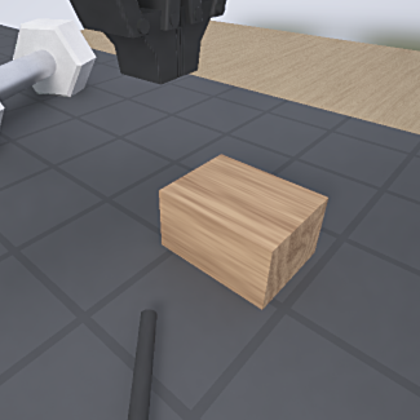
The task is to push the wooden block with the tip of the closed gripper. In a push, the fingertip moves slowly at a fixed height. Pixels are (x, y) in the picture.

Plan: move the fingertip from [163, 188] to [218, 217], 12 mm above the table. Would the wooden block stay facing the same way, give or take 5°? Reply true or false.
true
